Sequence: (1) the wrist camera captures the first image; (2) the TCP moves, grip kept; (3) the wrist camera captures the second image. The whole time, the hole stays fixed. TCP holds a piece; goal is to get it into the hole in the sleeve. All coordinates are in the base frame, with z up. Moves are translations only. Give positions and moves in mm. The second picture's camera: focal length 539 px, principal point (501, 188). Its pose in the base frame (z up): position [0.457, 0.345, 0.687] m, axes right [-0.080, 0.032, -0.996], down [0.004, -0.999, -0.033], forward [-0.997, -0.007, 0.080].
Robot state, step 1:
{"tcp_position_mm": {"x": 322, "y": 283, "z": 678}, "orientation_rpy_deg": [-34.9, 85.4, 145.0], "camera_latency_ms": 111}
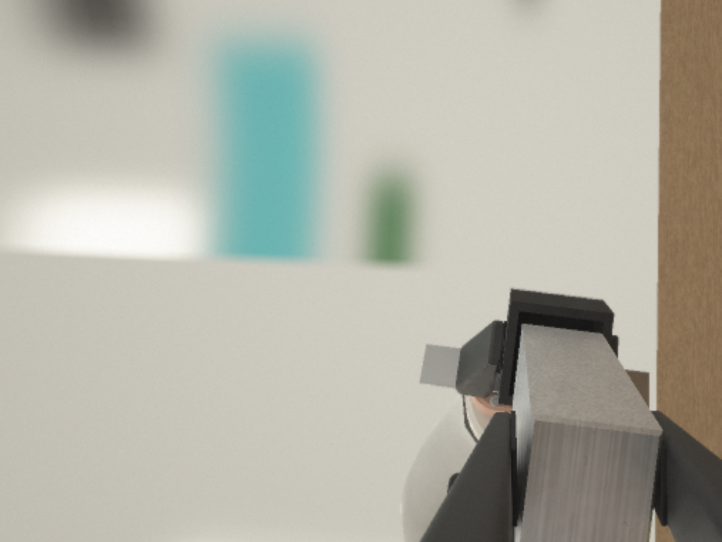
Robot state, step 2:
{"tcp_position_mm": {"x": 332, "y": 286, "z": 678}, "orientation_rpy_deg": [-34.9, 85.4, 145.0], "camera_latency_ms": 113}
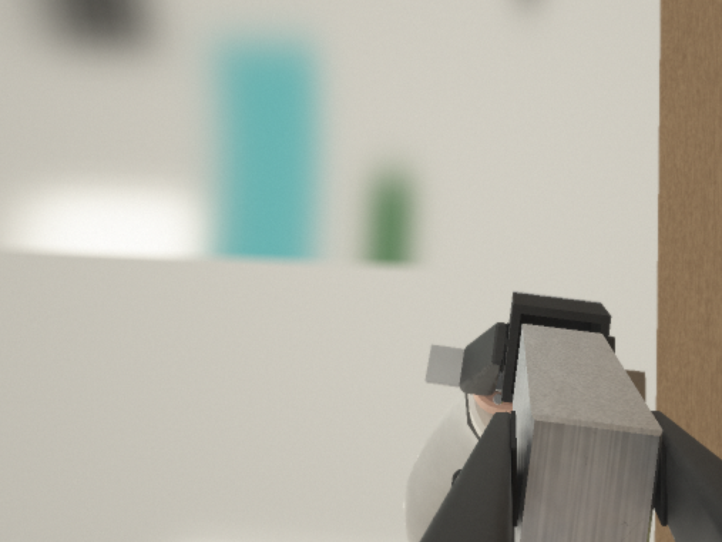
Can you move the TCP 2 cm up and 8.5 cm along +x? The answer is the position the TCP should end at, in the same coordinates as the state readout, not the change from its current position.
{"x": 417, "y": 286, "z": 698}
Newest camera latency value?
113 ms
